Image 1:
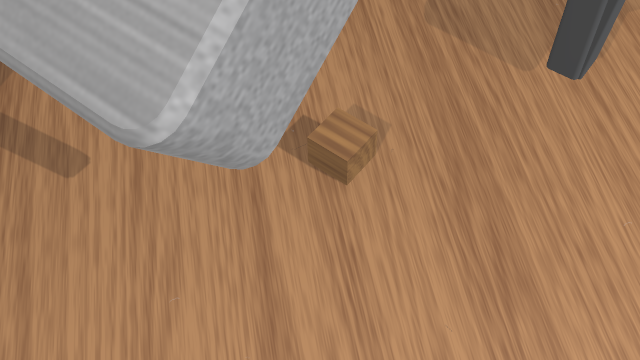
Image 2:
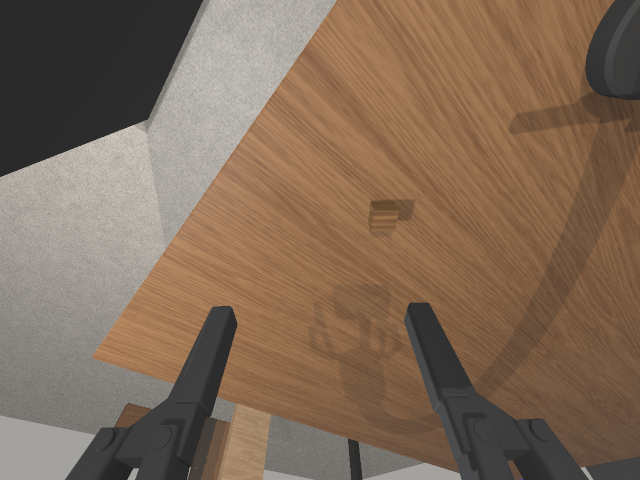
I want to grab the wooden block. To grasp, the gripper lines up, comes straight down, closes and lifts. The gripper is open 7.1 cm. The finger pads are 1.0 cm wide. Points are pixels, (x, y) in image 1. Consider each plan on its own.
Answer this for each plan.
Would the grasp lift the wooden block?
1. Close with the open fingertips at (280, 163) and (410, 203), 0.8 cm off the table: No
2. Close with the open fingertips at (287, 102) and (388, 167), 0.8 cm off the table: Yes
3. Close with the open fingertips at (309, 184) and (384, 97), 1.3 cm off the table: Yes
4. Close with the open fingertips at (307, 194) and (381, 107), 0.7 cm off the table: Yes
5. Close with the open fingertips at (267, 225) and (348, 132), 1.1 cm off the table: No
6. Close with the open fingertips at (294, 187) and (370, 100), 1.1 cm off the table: Yes
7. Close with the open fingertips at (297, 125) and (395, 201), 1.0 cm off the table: Yes
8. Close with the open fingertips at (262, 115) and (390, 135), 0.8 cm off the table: No
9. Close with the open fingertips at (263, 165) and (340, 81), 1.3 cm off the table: No
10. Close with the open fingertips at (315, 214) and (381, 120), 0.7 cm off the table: Yes
